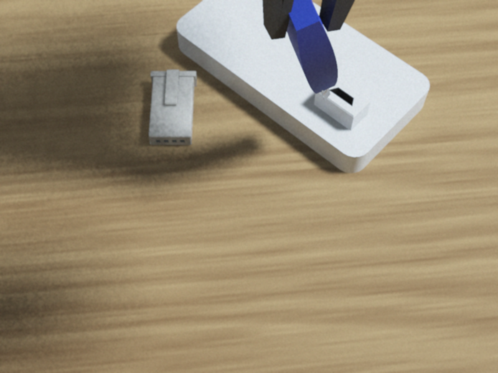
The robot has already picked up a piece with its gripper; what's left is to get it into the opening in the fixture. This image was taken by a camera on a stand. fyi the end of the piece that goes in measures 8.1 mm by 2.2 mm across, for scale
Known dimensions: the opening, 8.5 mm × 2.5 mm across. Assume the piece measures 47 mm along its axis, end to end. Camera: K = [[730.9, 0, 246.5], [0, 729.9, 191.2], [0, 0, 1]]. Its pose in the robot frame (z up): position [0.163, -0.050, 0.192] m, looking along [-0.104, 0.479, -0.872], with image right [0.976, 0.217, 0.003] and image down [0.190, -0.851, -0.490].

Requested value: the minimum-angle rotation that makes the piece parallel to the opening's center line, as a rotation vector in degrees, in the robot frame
[-18, 8, 0]

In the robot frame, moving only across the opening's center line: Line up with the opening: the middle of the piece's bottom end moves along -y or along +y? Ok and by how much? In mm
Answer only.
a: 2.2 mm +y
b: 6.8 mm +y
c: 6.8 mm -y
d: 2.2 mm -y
b

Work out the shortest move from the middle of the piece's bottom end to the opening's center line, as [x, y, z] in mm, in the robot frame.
[5.9, 6.8, 0.0]

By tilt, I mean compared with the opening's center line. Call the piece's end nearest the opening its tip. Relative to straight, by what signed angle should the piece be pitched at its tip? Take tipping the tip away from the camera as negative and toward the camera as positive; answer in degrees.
+18°

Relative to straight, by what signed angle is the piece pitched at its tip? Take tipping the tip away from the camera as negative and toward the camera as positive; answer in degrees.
-18°

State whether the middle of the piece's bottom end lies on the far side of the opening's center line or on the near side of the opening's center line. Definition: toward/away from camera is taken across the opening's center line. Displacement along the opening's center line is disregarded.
Near side

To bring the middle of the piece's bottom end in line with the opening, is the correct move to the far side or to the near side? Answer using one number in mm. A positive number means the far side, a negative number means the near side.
6.6

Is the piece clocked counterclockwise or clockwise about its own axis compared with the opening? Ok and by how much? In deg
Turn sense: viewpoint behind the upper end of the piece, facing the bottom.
Clockwise, 29°

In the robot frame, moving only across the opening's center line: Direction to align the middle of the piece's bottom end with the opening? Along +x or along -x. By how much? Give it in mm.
+x, 5.9 mm

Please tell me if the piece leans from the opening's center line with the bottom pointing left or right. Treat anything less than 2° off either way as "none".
Right

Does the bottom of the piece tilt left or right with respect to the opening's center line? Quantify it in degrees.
Right, 8°

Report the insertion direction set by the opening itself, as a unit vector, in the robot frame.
[0.00, 0.00, -1.00]
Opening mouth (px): (343, 95)
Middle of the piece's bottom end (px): (323, 87)
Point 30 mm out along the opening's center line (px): (356, 26)
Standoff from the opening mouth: 10.7 mm
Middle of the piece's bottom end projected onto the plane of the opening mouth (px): (319, 109)
